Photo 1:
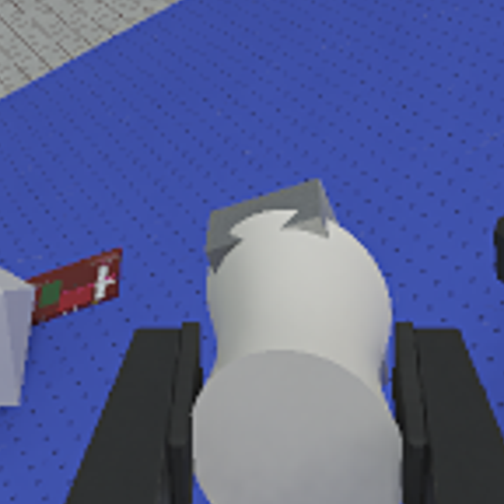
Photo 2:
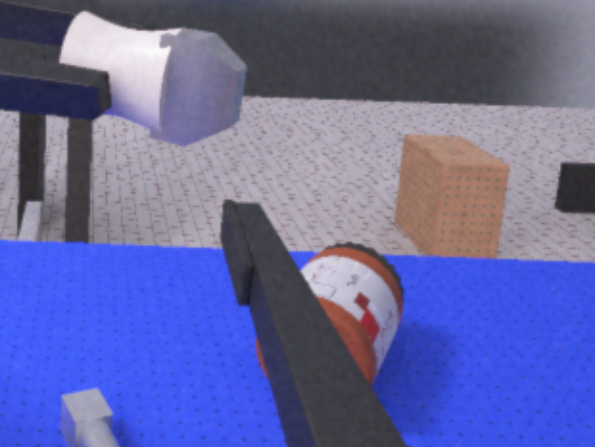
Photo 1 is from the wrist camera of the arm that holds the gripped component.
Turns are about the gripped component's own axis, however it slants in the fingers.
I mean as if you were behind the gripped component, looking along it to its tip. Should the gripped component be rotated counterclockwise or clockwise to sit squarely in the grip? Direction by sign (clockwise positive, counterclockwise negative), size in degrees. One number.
+20

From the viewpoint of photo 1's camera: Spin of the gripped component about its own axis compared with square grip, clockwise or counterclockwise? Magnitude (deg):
20° counterclockwise
